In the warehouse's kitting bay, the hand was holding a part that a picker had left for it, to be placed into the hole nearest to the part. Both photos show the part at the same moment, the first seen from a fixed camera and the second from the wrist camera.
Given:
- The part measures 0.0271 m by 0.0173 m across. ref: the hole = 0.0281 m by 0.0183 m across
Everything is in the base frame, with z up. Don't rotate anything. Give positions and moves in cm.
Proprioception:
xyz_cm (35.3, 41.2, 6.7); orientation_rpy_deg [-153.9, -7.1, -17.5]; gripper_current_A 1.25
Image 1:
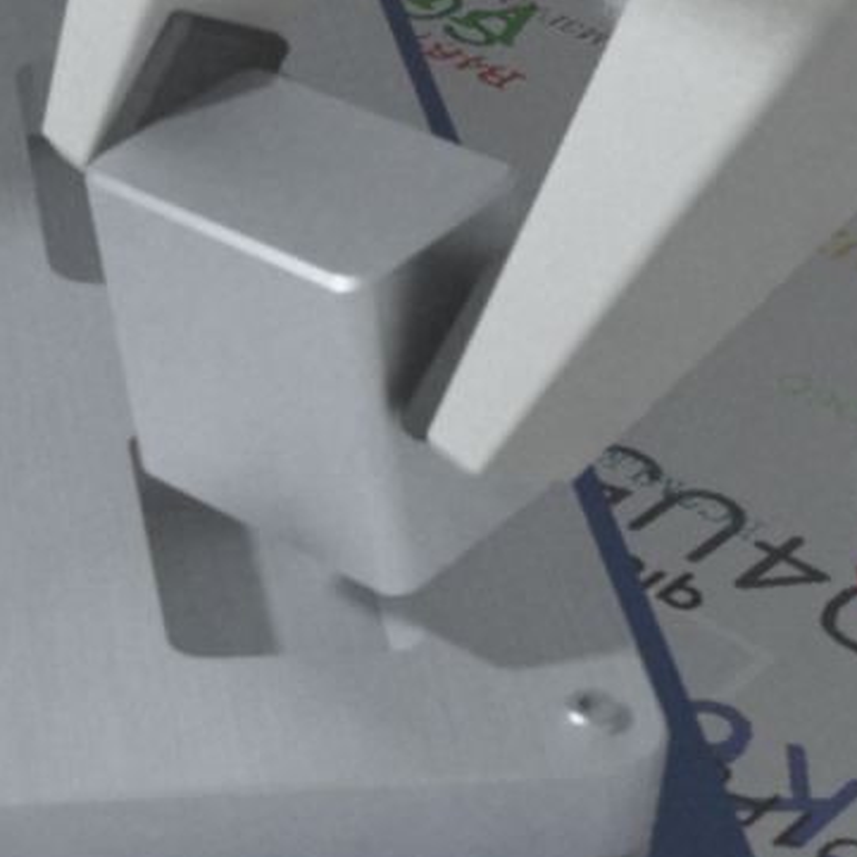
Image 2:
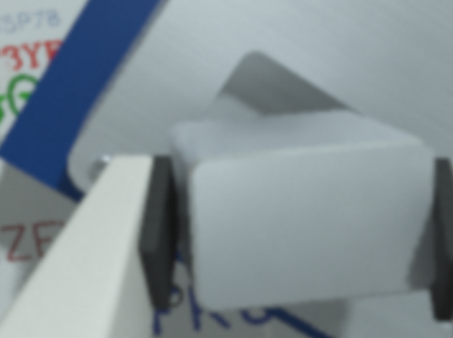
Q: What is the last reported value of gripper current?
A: 1.25 A
